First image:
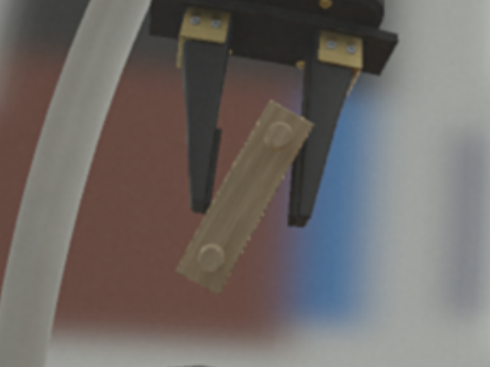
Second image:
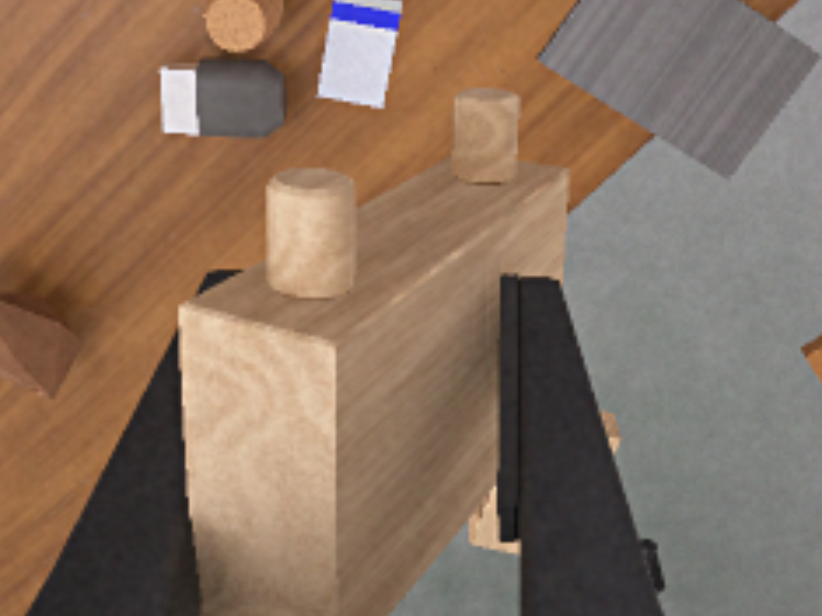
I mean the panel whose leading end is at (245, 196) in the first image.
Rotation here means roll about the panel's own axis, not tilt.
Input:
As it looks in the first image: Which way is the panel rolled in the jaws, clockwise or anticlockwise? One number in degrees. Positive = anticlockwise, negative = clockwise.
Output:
-21
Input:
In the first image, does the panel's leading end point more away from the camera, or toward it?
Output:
Toward
